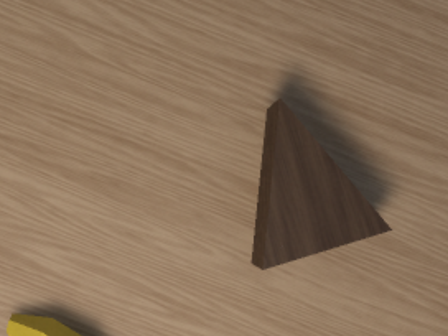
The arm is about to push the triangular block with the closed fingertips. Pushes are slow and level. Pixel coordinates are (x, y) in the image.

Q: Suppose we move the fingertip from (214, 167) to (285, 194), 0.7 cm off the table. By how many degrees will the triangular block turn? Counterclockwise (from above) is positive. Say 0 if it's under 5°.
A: 0
